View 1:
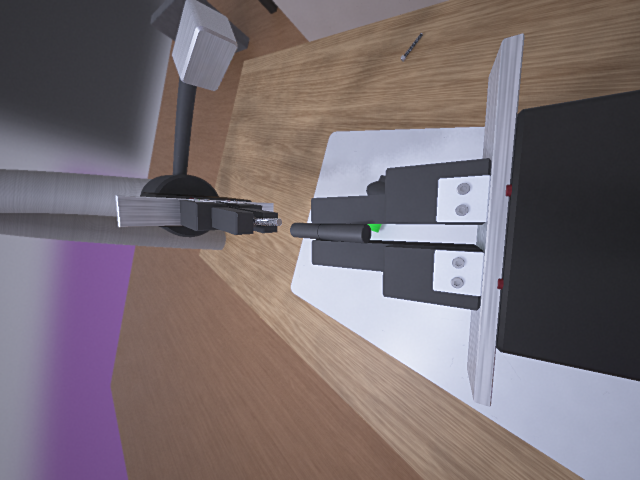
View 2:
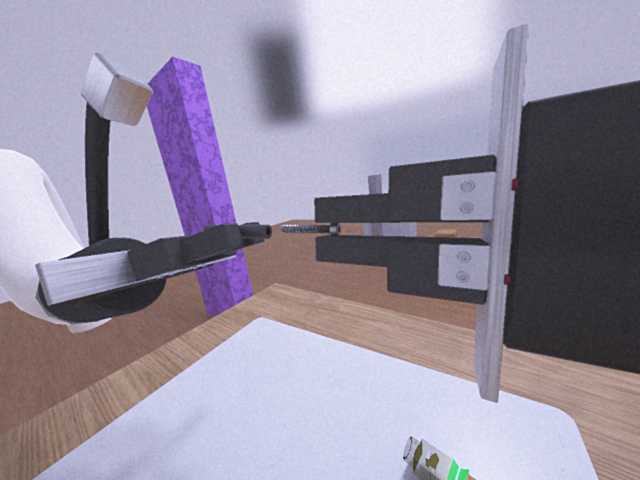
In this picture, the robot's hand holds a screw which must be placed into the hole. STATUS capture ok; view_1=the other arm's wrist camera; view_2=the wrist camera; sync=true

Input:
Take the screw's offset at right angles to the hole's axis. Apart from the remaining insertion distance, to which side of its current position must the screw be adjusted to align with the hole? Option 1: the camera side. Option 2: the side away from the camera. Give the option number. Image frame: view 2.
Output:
2
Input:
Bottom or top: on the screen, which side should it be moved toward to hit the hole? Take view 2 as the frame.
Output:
bottom
